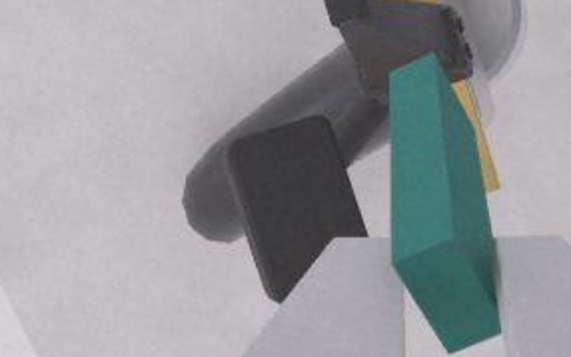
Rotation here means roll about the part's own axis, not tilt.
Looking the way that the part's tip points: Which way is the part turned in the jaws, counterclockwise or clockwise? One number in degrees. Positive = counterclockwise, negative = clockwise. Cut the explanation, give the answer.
27

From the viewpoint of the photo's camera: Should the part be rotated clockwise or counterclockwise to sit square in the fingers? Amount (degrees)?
clockwise, 27°
